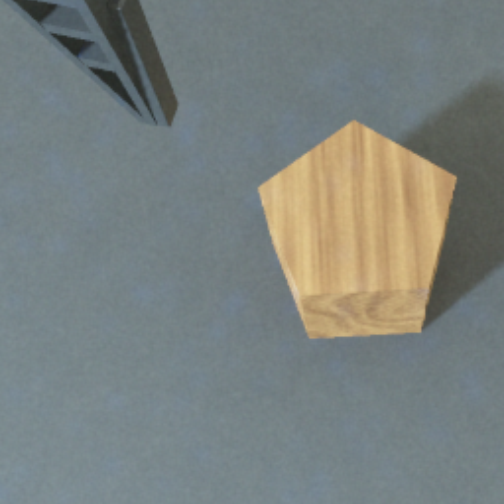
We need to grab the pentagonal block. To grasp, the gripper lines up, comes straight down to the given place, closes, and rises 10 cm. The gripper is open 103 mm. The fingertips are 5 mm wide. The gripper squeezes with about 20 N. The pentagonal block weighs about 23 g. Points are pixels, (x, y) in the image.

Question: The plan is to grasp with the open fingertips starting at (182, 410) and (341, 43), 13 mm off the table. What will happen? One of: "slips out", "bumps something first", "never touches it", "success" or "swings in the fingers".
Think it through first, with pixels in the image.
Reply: Way in: clear.
The fingers overlap it by 18 mm from their tips.
They meet a corner or a slope.
That's too steep for friction to hold.
Answer: slips out
